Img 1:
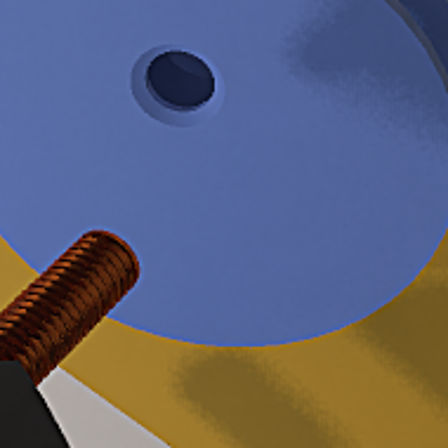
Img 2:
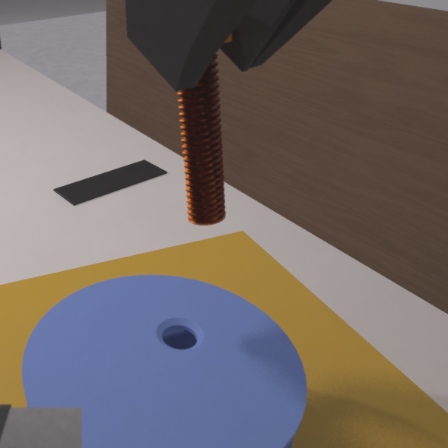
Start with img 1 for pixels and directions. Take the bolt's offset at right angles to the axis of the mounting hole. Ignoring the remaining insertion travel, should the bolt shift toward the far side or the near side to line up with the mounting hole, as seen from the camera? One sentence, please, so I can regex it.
It should shift toward the far side.
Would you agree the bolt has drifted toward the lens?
Yes
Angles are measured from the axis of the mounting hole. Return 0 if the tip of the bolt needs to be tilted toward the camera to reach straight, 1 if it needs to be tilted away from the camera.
1
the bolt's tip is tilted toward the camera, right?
yes
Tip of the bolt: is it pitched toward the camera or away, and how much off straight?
Toward, 3.2°
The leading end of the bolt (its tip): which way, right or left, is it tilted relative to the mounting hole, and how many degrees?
Right, 11.3°
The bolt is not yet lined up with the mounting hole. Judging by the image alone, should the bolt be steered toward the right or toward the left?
Toward the left
